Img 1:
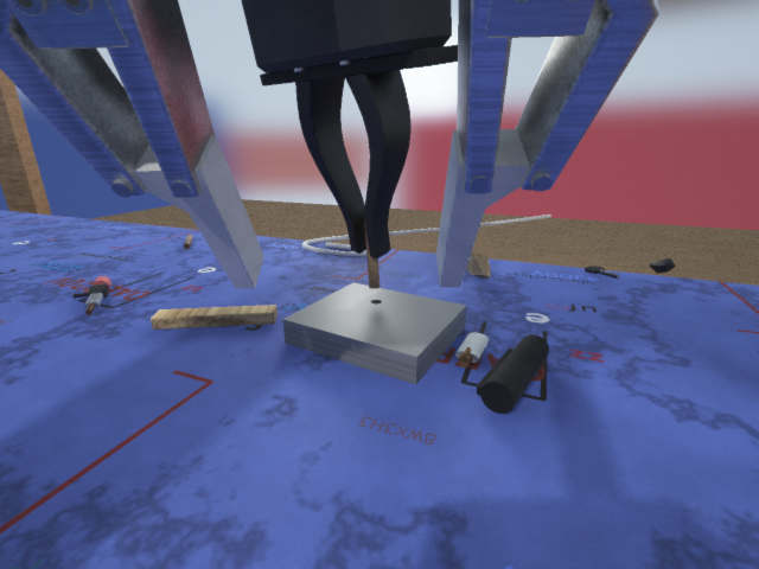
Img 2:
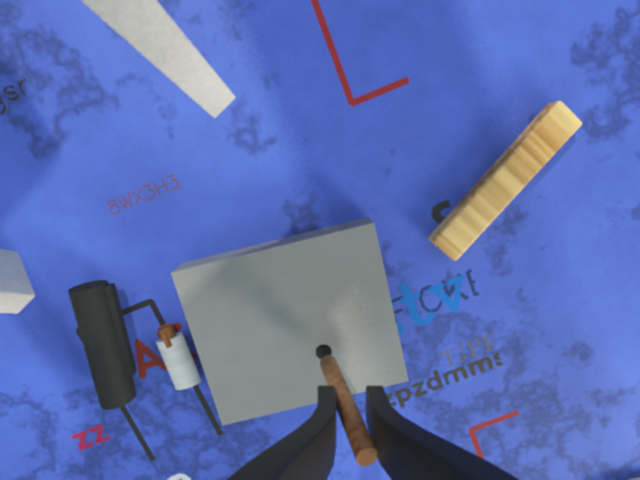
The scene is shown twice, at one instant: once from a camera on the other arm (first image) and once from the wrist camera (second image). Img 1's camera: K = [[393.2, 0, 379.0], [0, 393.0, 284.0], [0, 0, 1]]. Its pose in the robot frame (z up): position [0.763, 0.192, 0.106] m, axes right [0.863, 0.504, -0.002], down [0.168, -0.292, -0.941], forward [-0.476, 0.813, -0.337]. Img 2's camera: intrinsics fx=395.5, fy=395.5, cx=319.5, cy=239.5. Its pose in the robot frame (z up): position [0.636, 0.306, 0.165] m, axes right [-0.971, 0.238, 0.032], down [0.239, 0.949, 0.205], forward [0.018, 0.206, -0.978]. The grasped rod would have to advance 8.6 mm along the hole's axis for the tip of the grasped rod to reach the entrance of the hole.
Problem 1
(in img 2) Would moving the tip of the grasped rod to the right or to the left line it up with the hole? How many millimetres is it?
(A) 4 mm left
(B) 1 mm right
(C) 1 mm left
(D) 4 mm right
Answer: C
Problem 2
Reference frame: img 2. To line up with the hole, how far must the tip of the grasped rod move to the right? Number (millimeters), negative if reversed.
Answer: -1
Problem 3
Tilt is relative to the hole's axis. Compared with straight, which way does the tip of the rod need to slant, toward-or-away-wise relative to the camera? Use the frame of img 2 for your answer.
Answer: Away from the camera
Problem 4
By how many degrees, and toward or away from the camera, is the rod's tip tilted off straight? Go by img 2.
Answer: 7 degrees, toward the camera.
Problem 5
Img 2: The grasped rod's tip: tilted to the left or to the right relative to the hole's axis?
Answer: Left
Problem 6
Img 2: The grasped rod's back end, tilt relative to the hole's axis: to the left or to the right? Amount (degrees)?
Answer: Right, 11°
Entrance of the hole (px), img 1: (376, 301)
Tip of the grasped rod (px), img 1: (374, 288)
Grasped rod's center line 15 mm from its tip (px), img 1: (372, 263)
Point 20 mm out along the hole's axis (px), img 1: (376, 270)
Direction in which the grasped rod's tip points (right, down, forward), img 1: [0.07, 0.99, 0.13]
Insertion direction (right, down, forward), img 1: [0.00, 0.94, 0.34]
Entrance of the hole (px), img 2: (323, 352)
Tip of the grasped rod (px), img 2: (328, 362)
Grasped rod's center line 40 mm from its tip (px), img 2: (360, 441)
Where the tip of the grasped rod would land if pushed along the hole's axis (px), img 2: (326, 352)
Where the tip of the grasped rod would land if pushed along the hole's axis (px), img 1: (374, 301)
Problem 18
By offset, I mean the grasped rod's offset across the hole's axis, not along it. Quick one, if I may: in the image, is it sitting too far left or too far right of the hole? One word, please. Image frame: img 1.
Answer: left
